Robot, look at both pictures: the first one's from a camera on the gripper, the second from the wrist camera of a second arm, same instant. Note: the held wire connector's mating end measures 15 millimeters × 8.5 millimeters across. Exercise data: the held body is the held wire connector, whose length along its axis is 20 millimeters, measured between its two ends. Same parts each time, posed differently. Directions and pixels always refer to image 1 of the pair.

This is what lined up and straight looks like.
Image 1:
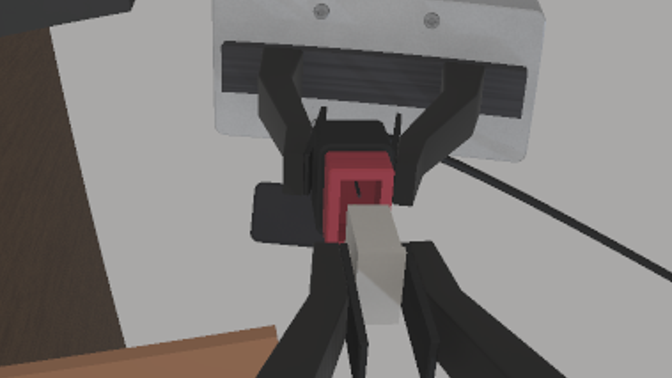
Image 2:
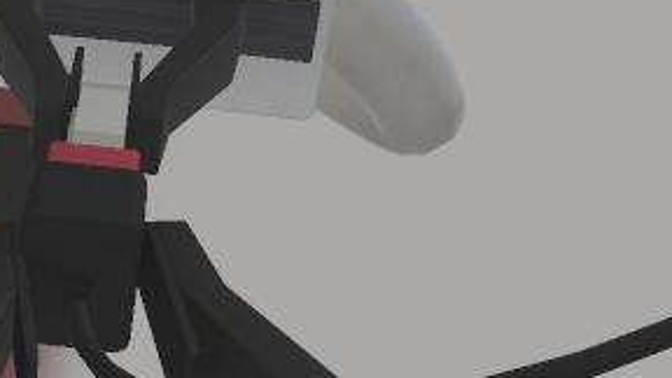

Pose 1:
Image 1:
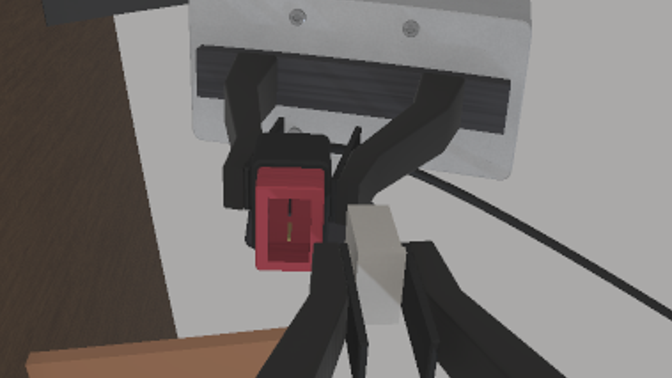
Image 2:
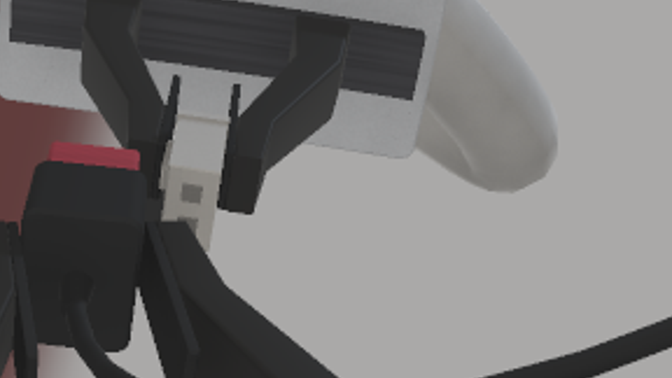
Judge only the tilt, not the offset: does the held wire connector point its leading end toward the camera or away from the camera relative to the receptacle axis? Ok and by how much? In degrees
0°

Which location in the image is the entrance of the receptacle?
[289, 231]

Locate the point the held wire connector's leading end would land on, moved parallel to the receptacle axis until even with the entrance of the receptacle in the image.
[365, 234]

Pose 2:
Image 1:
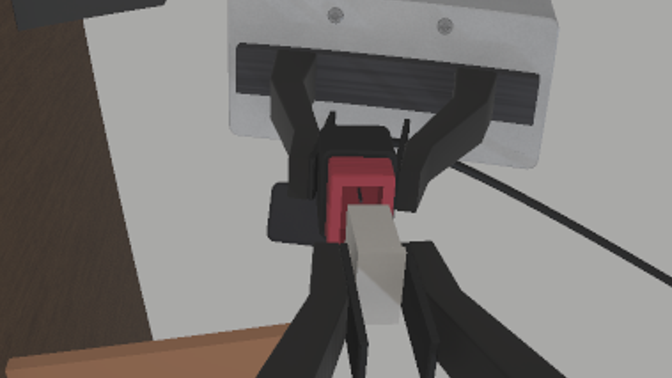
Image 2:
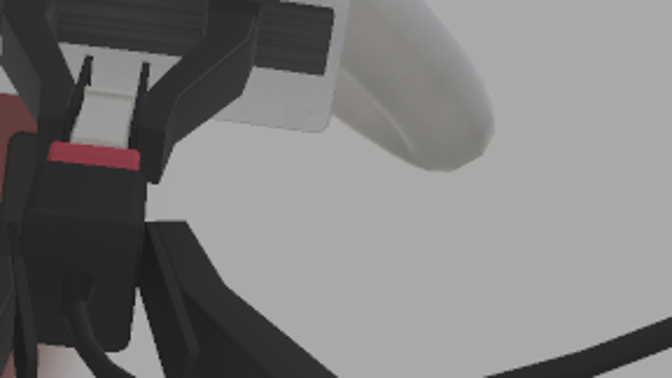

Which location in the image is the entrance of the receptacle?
[360, 217]

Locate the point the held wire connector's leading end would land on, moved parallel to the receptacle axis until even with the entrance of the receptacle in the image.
[361, 209]
